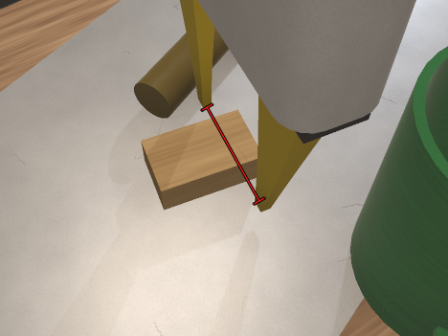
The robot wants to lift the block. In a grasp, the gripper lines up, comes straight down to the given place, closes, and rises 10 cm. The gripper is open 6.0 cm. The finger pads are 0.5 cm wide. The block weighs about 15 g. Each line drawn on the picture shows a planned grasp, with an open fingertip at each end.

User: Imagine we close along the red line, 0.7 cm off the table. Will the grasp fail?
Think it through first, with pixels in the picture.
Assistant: Open fingertips: [207, 107] and [259, 201]
Way in: clear.
The fingers overlap it by 1.0 cm from their tips.
Width at the pads: 2.9 cm
Once gripped, the pads press on it head-on.
Weight: about 15 g
Center of mass: [201, 158], 1.5 cm horizontally from the middle of where it's gripped
The pads can hold that.
Answer: No
